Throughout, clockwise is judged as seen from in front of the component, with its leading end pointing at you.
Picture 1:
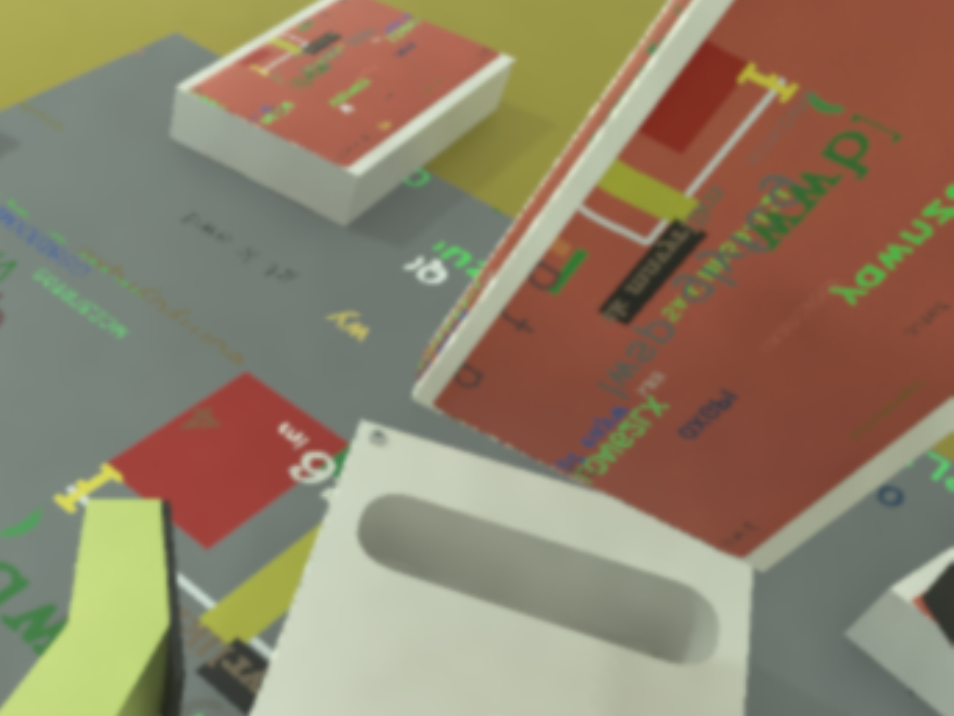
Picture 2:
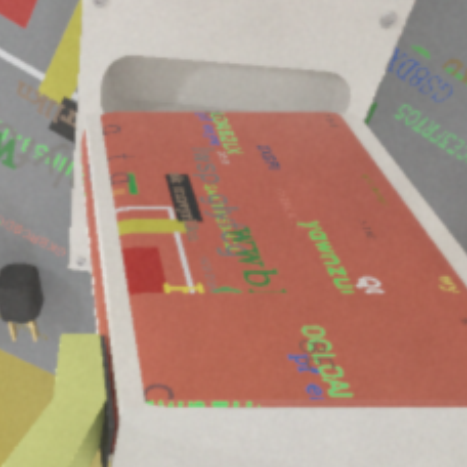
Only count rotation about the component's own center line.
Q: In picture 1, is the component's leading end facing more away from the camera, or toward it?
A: Away
